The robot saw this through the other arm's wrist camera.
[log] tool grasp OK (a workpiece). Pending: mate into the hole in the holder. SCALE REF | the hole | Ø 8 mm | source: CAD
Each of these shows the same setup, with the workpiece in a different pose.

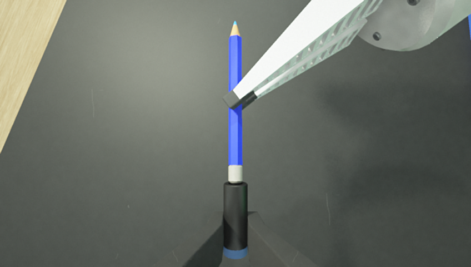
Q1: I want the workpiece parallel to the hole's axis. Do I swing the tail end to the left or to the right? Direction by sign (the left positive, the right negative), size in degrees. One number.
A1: 0

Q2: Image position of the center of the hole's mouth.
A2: [235, 183]

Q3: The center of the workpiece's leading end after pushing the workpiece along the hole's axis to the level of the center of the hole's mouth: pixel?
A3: [235, 183]

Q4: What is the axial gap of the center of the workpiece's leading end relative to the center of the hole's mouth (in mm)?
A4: 0.5

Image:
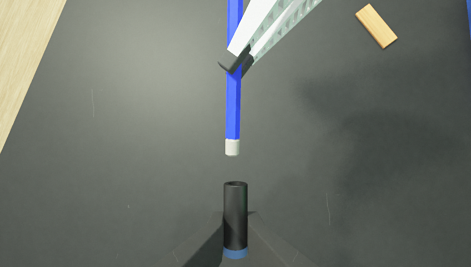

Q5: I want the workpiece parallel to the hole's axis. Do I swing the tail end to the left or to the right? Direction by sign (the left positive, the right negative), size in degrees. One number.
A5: +1

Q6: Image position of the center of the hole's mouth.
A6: [235, 183]

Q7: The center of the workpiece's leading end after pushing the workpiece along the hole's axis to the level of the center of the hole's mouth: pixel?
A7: [232, 183]

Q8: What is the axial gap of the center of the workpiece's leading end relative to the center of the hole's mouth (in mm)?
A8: 15.1

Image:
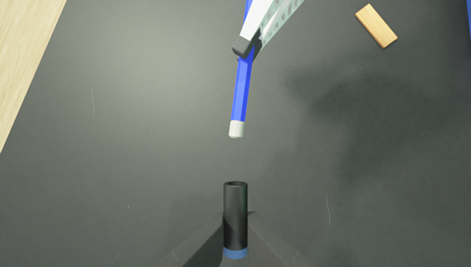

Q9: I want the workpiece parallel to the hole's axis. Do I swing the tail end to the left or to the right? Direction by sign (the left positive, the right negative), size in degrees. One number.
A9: +7

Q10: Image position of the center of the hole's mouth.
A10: [235, 183]

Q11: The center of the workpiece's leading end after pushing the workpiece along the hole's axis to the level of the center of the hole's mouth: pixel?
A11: [235, 183]

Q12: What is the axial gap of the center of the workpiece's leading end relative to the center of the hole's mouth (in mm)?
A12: 24.4

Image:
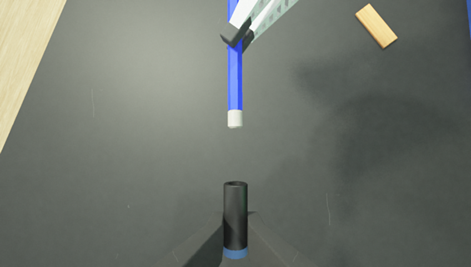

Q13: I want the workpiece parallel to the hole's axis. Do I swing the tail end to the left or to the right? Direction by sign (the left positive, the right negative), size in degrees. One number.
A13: -1

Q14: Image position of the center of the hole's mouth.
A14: [235, 183]

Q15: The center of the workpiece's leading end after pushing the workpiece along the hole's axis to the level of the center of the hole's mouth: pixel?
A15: [235, 185]

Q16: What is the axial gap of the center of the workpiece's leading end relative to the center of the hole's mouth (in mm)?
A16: 29.4

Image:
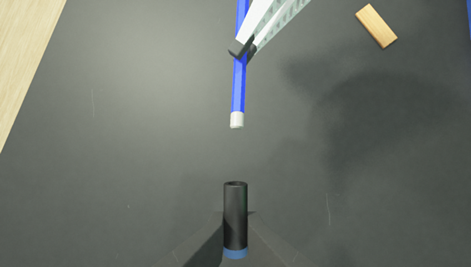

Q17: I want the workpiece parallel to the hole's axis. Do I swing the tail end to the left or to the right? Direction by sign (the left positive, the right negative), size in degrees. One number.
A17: +3

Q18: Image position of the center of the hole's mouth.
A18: [235, 183]

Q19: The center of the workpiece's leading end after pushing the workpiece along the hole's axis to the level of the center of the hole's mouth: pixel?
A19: [236, 182]

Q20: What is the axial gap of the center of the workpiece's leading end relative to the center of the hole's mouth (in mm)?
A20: 29.5

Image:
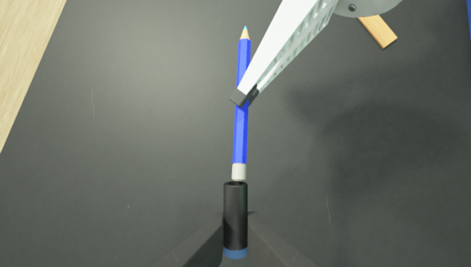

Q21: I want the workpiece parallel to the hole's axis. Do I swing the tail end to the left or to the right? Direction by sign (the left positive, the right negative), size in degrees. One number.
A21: +3

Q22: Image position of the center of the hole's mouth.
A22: [235, 183]

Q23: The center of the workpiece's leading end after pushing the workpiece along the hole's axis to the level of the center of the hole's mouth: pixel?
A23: [238, 183]

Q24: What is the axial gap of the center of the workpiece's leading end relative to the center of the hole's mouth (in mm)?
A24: 1.4

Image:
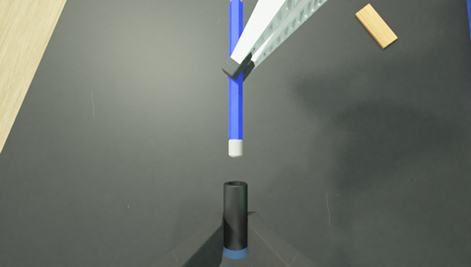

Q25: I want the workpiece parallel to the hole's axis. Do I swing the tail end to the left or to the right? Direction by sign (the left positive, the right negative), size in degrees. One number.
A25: 0

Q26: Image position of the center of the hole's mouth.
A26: [235, 183]

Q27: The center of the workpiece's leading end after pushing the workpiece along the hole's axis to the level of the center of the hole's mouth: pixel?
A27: [235, 183]

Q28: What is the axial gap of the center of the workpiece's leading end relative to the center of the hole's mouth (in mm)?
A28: 14.4

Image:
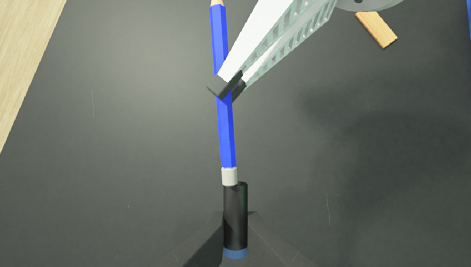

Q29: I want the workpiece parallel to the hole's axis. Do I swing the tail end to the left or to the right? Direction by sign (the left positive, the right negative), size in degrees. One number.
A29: -4

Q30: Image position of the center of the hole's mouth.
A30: [235, 183]

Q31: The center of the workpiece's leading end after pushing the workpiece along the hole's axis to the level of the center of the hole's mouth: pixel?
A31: [230, 187]

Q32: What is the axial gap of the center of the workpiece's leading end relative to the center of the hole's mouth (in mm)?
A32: 1.3
